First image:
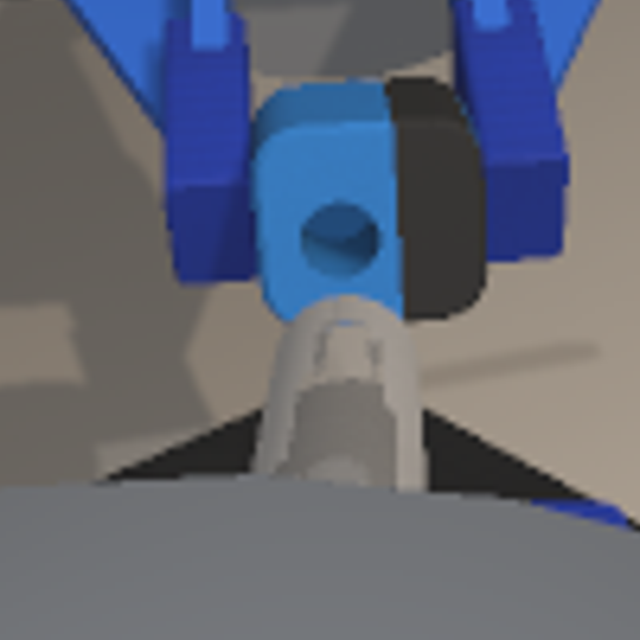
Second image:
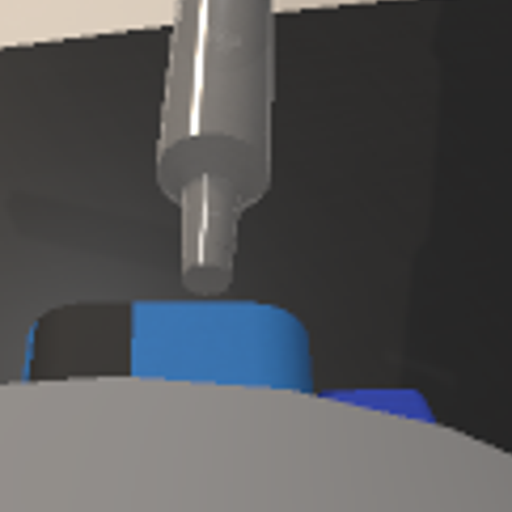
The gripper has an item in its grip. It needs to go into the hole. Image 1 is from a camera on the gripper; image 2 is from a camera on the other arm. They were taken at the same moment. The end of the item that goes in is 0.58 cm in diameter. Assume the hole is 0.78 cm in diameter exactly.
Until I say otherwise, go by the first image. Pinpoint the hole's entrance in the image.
(340, 240)
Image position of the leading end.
(349, 319)
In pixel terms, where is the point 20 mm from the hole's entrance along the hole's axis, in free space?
(350, 319)
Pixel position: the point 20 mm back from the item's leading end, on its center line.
(345, 387)
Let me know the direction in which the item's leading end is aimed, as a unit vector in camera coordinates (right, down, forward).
[0.00, -0.22, 0.98]
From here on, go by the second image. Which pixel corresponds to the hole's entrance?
(207, 396)
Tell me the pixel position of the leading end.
(205, 279)
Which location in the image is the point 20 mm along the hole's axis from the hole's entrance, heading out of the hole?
(205, 240)
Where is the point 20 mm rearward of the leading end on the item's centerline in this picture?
(215, 134)
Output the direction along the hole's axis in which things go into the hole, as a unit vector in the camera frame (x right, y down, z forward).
[0.00, 0.64, -0.77]
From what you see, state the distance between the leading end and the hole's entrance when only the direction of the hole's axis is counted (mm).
16
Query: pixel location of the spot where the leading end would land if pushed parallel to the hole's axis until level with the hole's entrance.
(206, 409)
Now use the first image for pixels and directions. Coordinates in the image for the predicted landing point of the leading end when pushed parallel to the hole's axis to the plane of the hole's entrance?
(341, 256)
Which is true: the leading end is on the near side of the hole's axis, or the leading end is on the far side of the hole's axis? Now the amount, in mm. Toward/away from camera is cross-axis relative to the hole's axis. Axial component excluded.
2 mm to the far side
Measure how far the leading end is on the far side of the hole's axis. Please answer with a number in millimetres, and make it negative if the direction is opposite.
2
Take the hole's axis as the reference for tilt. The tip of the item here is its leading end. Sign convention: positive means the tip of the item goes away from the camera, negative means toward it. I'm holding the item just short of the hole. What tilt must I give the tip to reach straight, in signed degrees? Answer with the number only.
-7
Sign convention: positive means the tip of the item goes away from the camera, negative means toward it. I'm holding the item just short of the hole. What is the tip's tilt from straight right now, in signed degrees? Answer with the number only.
7
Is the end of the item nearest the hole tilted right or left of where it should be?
right
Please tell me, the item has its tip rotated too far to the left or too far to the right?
Too far to the right.
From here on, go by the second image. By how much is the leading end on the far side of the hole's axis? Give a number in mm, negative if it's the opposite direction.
2
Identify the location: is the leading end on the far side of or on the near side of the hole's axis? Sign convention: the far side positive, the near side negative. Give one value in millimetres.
2
